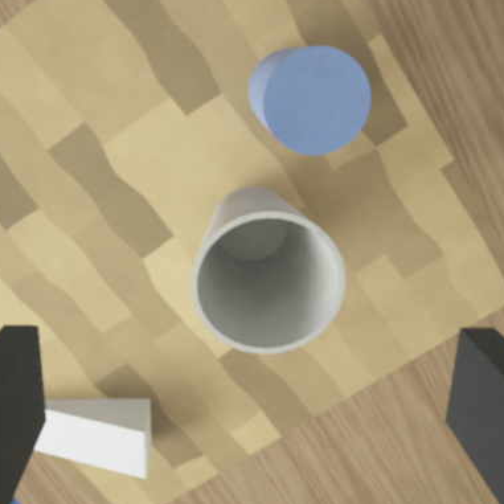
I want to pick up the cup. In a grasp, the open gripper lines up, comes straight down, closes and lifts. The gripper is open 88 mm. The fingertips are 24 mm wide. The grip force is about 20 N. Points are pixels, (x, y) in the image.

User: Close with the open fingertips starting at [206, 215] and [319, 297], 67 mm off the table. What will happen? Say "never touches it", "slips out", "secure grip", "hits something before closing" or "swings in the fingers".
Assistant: secure grip
